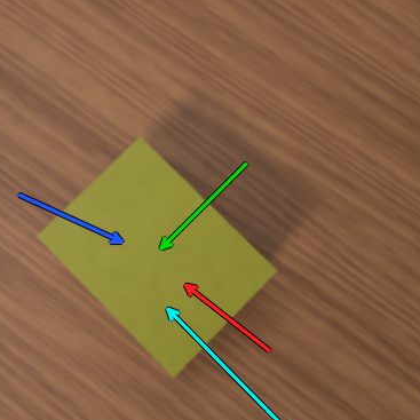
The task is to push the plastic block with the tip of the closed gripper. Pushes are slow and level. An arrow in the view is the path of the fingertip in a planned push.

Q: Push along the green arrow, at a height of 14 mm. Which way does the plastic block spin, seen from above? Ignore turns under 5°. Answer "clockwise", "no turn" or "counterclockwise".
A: no turn
